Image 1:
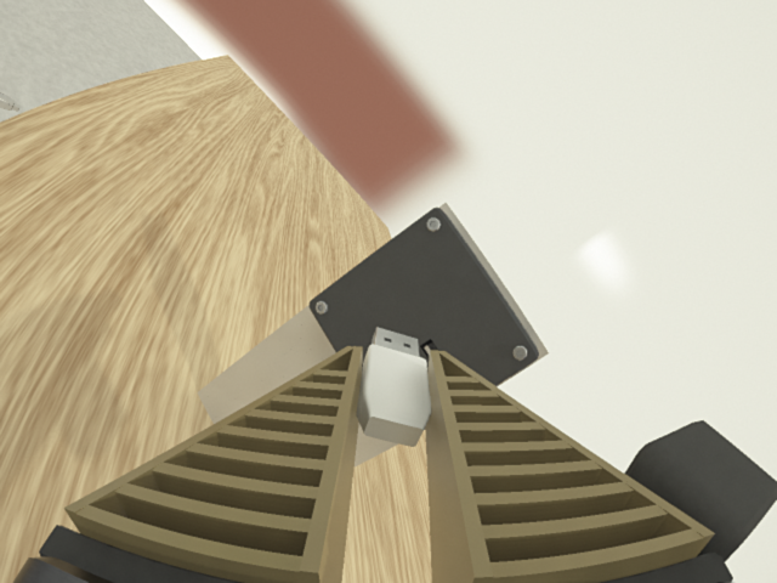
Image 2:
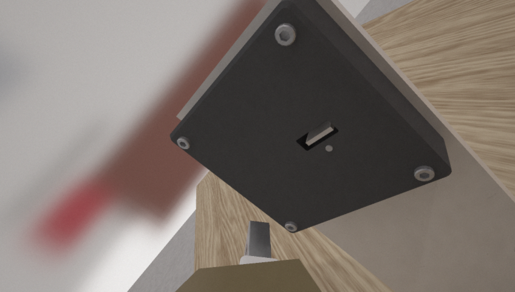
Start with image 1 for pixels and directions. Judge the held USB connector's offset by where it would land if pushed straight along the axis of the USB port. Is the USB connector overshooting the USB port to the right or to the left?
left

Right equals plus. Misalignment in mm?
-5 mm

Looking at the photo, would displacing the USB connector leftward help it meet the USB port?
No

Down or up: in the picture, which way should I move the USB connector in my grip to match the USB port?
down

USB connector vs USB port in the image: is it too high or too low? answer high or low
high

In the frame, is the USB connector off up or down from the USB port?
up

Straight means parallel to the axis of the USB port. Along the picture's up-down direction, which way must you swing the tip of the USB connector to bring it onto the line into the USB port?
Downward

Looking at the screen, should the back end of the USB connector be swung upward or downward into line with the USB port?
upward

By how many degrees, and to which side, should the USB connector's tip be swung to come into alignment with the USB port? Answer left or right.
15.2 degrees, right

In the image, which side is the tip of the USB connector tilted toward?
Left

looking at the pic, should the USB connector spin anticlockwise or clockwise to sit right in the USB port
clockwise

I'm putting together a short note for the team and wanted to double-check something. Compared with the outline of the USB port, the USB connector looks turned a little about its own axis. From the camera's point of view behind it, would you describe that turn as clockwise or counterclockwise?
Counterclockwise

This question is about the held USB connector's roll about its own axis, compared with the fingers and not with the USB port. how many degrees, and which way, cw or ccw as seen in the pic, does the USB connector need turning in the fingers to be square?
15.1° ccw

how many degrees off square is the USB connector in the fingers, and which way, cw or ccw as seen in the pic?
15.1° cw
